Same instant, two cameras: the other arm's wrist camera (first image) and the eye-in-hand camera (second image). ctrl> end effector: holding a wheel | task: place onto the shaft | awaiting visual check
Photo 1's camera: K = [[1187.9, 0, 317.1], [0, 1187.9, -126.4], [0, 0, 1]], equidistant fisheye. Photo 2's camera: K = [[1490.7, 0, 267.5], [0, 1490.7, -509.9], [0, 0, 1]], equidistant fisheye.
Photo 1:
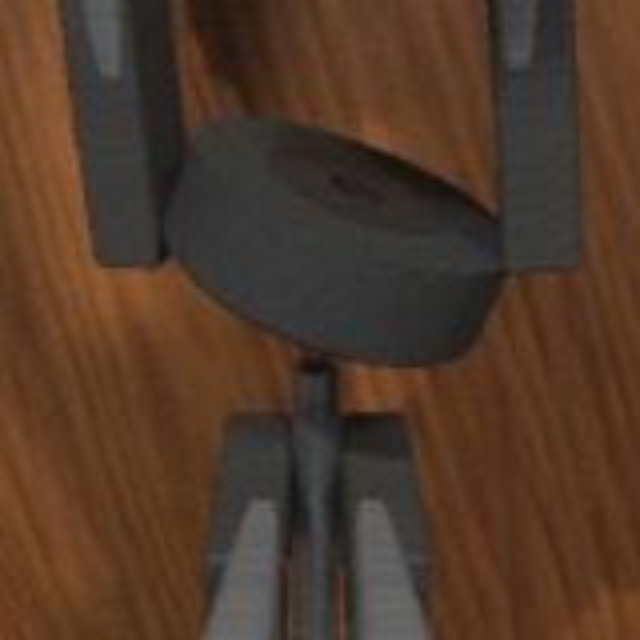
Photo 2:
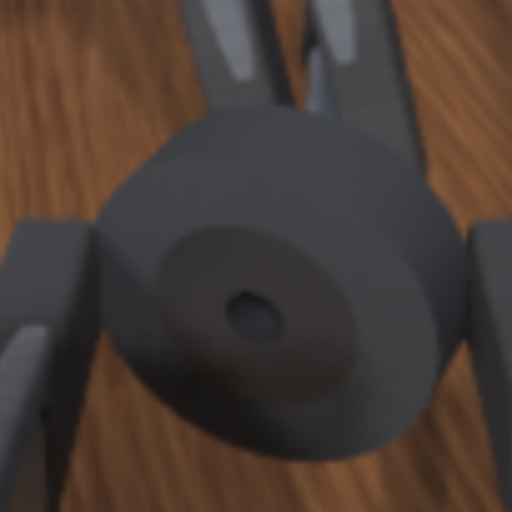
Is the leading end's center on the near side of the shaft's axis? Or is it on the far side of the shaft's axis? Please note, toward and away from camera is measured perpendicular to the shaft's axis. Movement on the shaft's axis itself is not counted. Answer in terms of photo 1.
near side
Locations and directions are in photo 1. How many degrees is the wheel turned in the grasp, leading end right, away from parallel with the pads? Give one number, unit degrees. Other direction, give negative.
-24.0
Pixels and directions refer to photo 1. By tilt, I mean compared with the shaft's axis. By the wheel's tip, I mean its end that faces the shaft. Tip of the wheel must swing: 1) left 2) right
2
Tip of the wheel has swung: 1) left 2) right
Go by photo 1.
1
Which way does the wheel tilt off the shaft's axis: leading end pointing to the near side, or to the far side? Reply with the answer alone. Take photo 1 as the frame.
far side
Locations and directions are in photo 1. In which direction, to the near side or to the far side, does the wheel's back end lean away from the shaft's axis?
near side
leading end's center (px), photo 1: [320, 280]
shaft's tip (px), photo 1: [316, 354]
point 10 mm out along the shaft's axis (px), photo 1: [316, 279]
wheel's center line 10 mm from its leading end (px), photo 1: [350, 206]
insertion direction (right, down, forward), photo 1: [0.00, 1.00, -0.01]
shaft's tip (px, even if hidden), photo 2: [319, 231]
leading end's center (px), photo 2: [302, 258]
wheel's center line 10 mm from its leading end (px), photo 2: [264, 306]
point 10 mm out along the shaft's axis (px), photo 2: [315, 280]
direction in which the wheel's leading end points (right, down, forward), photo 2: [0.42, -0.09, 0.91]
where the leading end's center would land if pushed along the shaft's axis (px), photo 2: [307, 203]
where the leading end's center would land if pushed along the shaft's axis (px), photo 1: [320, 367]
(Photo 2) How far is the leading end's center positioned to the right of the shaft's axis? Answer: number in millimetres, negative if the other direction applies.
-1.6
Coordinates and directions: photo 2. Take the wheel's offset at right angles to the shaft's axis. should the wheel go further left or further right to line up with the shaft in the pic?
further right
